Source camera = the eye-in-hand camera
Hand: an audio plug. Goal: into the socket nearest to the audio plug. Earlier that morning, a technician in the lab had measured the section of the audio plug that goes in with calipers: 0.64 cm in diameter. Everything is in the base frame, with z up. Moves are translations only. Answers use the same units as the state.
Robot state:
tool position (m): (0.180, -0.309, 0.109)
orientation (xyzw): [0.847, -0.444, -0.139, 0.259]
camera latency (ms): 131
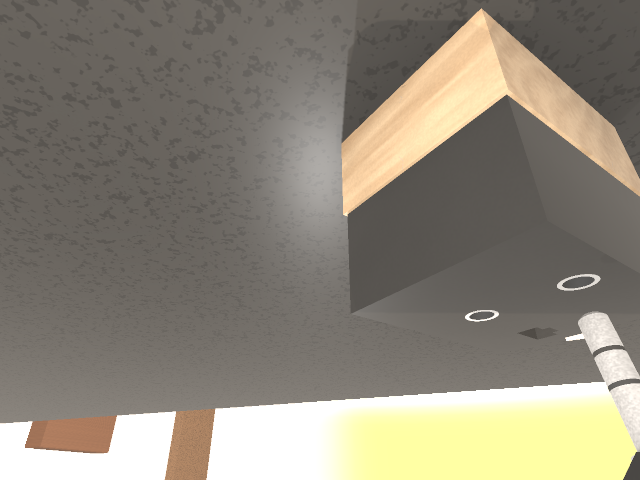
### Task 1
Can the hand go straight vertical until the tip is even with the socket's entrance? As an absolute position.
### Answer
(0.180, -0.309, 0.100)
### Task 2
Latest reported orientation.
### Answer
[0.847, -0.444, -0.139, 0.259]
